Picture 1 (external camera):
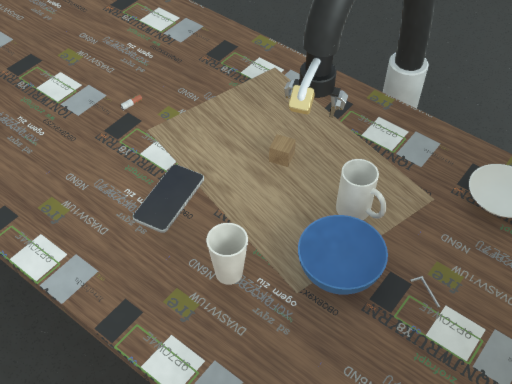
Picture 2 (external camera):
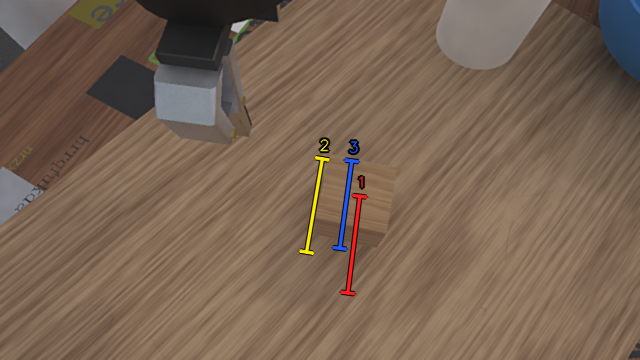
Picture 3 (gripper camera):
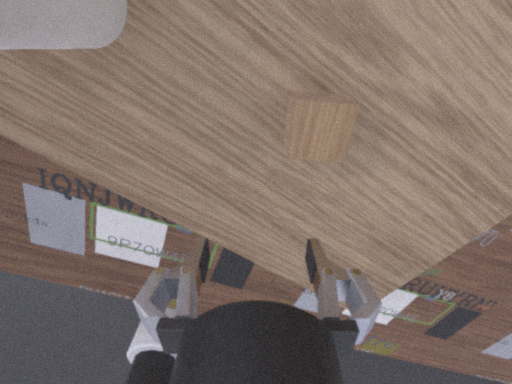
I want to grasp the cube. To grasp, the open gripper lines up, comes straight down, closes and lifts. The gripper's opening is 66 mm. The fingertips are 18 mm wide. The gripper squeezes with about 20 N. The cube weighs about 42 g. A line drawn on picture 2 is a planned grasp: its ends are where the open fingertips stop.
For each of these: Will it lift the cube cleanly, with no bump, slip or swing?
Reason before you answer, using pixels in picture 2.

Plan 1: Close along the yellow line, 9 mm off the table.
Open fingertips: (306, 252) and (322, 158)
Way in: clear.
The fingers overlap it by 32 mm from their tips.
Width at the pads: 40 mm
Once gripped, the pads press on it head-on.
Weight: about 42 g
Center of mass: (354, 203), 20 mm horizontally from the middle of where it's gripped
The pads can hold that.
Answer: Yes
